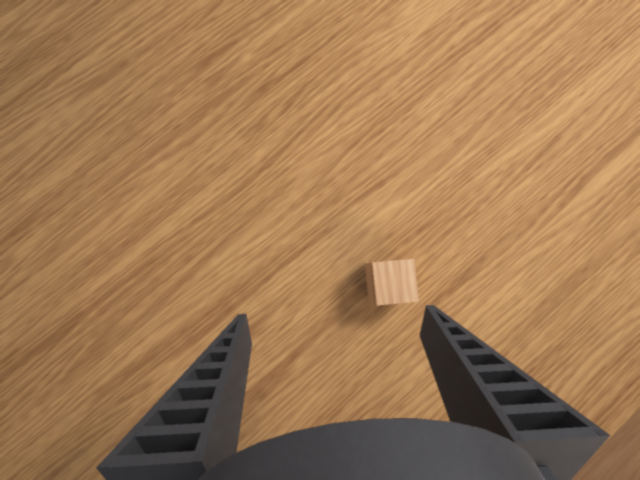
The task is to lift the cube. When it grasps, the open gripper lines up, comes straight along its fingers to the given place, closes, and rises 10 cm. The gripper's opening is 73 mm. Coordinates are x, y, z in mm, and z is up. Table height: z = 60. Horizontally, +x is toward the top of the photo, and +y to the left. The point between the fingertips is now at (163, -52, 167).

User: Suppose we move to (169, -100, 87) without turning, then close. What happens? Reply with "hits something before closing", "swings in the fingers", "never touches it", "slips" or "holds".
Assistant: holds

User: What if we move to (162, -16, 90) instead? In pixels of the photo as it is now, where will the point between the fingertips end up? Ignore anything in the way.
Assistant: (274, 303)

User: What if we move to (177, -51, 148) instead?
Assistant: (332, 287)

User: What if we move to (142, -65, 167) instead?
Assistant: (368, 374)

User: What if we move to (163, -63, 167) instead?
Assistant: (363, 324)

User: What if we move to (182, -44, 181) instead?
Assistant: (319, 280)

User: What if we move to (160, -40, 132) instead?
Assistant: (309, 317)

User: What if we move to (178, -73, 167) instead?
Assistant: (385, 286)

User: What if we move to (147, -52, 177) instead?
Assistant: (339, 370)
